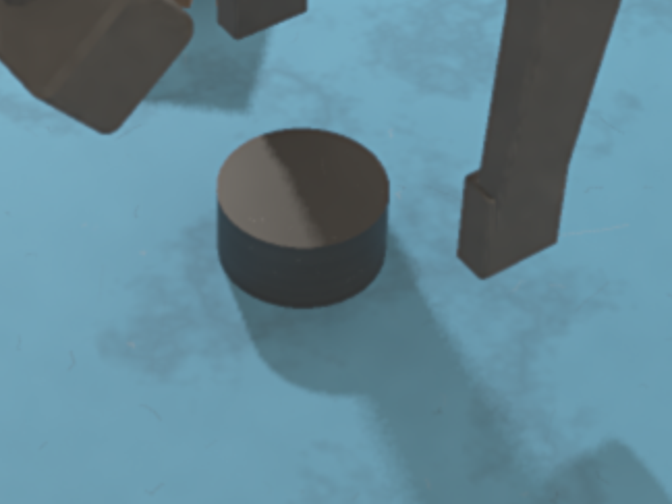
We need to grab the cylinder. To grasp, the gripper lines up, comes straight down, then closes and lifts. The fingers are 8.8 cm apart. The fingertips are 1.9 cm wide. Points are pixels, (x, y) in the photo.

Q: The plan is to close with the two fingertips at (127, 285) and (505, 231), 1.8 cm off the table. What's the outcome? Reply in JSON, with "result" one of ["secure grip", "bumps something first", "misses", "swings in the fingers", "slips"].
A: {"result": "slips"}
